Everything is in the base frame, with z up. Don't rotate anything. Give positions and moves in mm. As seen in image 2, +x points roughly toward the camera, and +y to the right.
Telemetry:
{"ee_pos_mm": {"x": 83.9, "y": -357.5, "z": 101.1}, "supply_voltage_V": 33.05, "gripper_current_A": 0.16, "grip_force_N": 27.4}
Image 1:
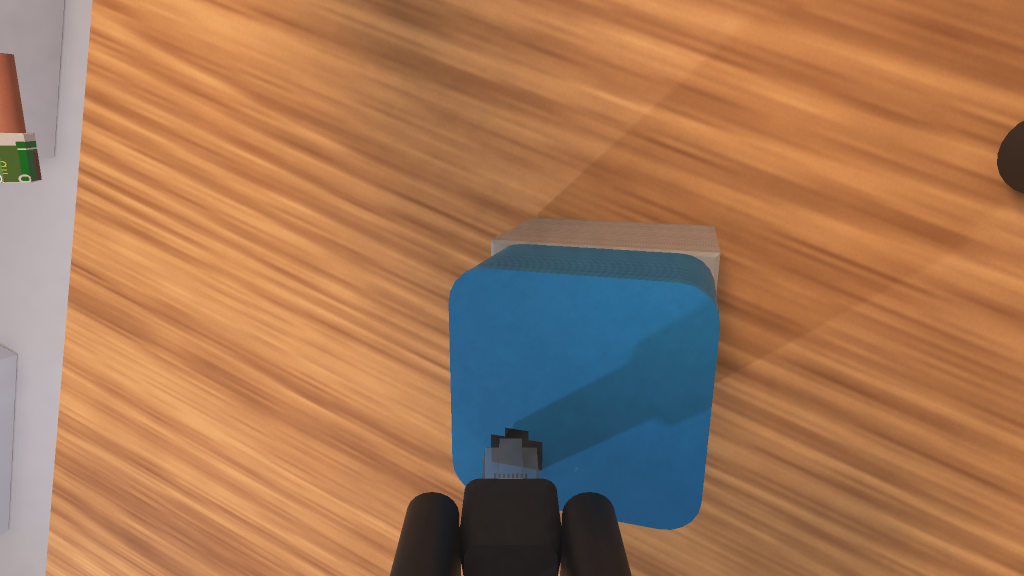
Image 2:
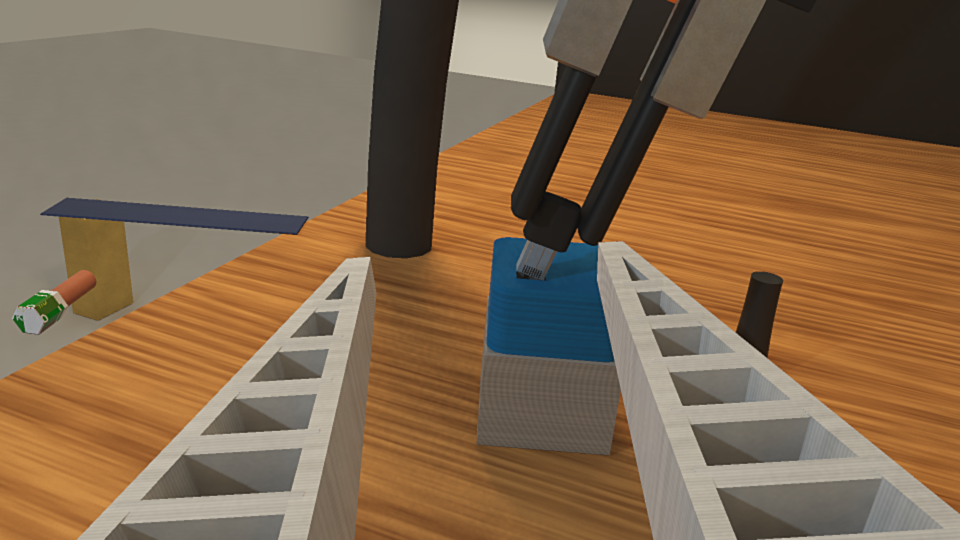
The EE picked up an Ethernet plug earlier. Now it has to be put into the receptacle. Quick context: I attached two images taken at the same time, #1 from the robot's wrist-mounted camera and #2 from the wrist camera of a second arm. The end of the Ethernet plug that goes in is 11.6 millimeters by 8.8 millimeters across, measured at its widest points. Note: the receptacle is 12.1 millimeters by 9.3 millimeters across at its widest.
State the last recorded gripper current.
0.16 A
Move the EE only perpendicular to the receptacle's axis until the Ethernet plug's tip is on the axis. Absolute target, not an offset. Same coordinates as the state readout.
{"x": 83.0, "y": -356.6, "z": 101.1}
